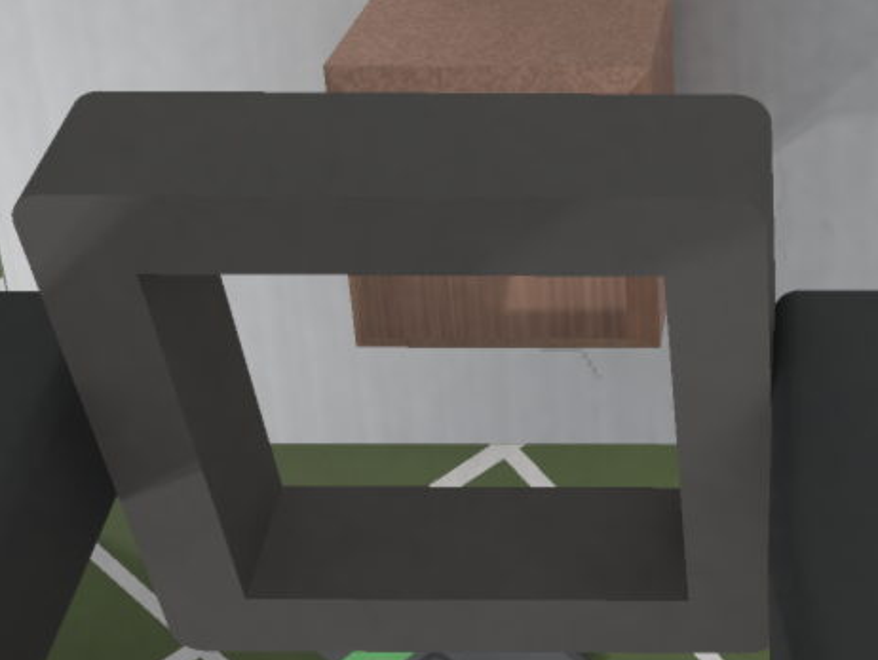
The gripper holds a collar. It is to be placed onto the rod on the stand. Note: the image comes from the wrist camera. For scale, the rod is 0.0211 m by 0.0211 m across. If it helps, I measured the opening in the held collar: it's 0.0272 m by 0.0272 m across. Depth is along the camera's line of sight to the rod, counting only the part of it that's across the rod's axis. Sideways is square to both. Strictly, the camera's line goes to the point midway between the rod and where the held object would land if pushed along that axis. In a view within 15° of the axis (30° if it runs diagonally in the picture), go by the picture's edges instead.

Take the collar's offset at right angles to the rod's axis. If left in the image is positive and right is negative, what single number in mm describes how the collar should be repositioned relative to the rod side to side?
+0.8 mm
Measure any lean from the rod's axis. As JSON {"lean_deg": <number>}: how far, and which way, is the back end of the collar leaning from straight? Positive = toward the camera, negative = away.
{"lean_deg": -14}
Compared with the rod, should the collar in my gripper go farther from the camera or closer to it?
It should go closer to the camera.
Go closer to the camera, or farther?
Closer.
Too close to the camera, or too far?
Too far.
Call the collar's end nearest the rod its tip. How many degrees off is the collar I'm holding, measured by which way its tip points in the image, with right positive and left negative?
-5°
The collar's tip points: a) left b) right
a
